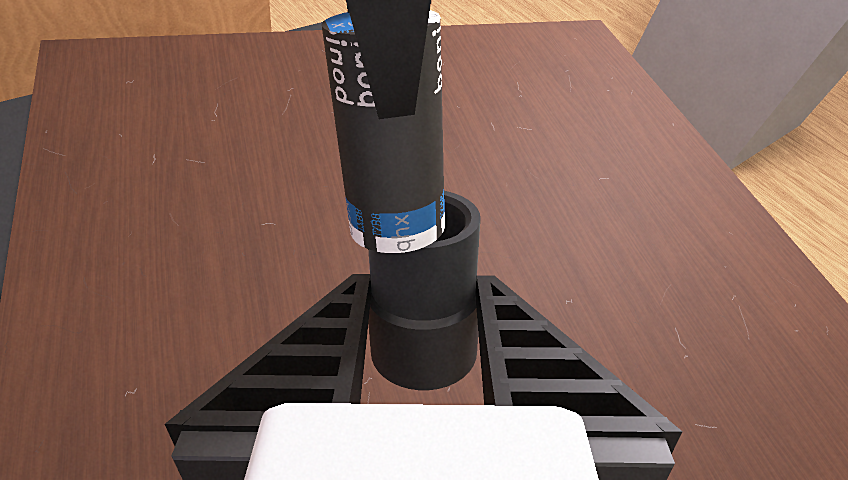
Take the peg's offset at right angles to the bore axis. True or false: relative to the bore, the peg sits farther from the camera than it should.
False

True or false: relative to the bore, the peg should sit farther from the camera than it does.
True

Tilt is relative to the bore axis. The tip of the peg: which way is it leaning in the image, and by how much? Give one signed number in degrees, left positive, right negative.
-2.1°

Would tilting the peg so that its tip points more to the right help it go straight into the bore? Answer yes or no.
no

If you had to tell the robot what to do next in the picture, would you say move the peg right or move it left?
I'd say move it right.

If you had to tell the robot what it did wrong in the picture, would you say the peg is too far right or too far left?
I'd say it's too far left.

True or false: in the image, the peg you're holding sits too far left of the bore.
True
